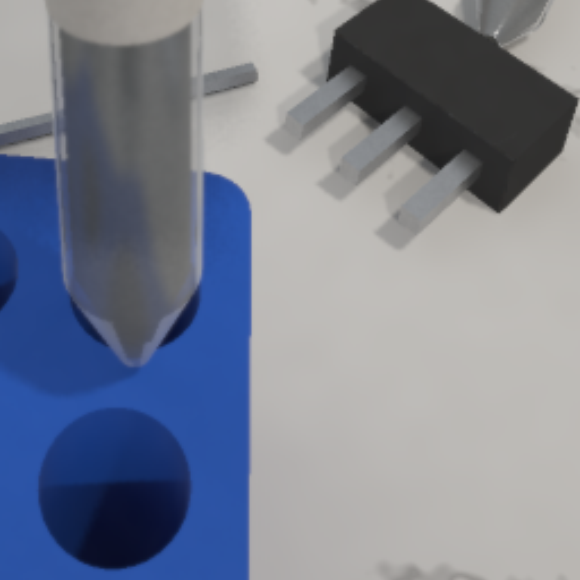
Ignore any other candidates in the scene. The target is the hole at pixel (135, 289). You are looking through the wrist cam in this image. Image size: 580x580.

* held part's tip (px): (135, 352)
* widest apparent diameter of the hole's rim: 131 px
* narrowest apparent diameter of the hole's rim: 119 px
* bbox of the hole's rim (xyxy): [69, 232, 200, 352]
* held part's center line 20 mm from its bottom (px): (130, 204)
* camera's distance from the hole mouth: 13.7 cm
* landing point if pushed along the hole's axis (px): (134, 366)
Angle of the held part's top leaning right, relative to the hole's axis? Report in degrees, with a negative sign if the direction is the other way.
-3
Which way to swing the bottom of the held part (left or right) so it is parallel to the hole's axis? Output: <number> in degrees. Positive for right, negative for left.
-3
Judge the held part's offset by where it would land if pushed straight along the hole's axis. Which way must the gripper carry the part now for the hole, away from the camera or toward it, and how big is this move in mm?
Away from the camera, 8.7 mm.
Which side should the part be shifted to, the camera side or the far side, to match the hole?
The far side, 8.7 mm.
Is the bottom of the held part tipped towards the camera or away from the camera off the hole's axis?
towards
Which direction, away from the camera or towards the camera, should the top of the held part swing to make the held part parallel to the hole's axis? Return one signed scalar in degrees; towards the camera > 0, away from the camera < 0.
7
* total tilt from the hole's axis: 7 deg
